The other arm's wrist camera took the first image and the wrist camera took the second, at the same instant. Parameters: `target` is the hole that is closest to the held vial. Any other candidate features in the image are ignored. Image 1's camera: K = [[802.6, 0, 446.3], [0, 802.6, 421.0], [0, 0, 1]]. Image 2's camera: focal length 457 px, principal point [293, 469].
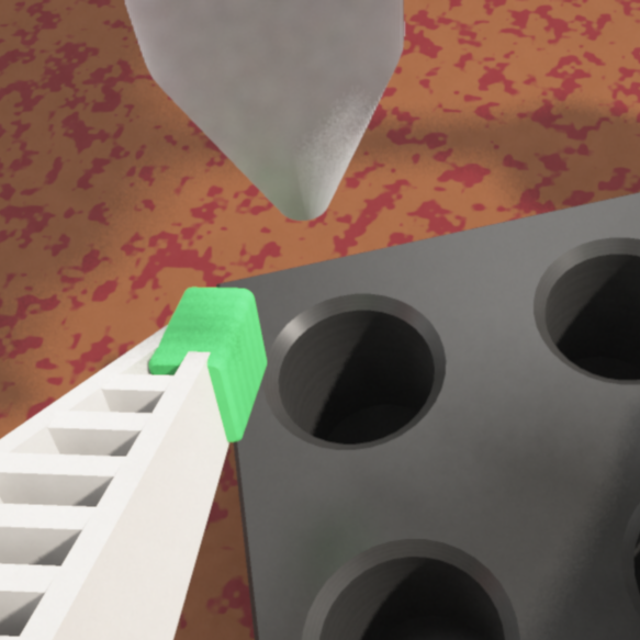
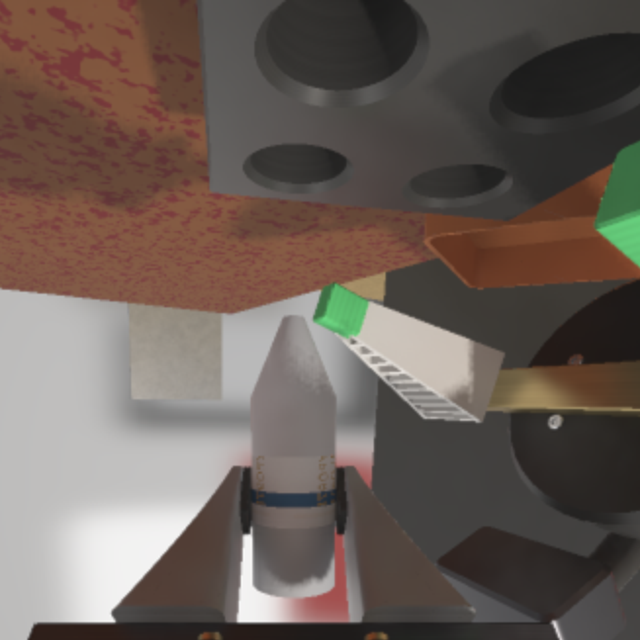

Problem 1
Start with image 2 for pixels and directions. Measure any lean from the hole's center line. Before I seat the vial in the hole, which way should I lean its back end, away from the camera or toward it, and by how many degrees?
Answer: Away from the camera, by 5.3 degrees.

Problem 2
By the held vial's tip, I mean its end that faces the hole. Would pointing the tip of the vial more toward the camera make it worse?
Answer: No

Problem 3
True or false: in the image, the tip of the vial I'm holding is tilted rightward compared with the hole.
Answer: False

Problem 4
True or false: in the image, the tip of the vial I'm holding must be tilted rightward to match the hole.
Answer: True
